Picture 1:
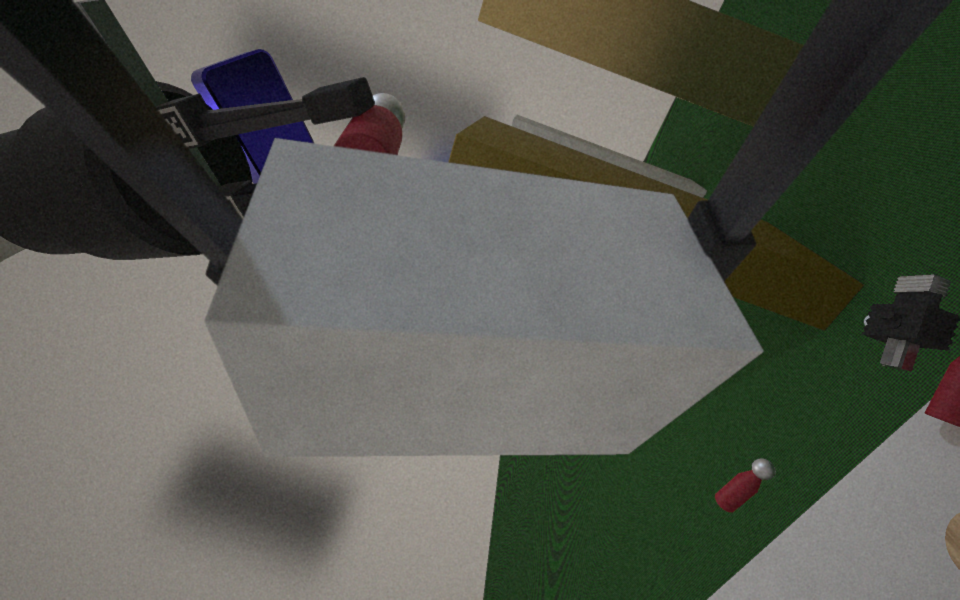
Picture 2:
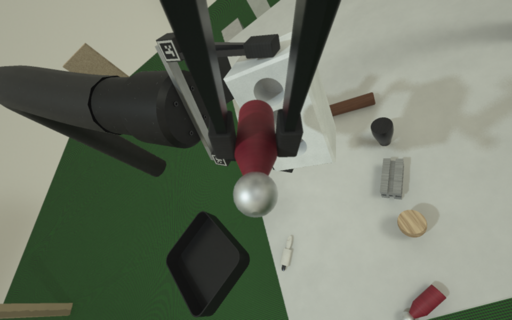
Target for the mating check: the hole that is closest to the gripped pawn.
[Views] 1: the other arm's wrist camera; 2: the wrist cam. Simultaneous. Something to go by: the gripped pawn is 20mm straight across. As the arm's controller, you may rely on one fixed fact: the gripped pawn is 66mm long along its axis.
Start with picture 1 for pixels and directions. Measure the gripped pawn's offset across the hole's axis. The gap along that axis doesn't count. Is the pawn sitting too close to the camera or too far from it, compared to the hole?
Too far
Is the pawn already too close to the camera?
No
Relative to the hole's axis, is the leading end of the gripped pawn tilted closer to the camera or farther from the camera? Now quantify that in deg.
12.3° closer
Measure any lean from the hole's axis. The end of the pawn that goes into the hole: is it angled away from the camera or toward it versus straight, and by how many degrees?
Toward the camera, 12.3°
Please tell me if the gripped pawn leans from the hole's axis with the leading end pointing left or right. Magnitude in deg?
6.0° left
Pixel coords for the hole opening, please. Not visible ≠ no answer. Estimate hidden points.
(367, 236)
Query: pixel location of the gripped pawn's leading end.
(361, 165)
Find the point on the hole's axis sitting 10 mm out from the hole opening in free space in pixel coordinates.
(370, 212)
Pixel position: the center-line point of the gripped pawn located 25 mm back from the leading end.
(372, 140)
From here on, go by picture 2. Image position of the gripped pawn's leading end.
(256, 114)
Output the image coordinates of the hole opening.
(268, 92)
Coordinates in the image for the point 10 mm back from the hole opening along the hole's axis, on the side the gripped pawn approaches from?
(265, 100)
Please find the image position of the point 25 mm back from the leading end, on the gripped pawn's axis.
(256, 142)
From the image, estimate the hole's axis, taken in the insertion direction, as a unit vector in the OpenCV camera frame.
[0.24, -0.69, 0.68]
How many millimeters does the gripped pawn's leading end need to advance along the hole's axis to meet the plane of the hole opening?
35.4 mm
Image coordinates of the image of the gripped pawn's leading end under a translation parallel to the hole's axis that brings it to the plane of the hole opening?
(268, 85)
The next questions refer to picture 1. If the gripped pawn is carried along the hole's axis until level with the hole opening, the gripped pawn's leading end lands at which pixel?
(350, 240)
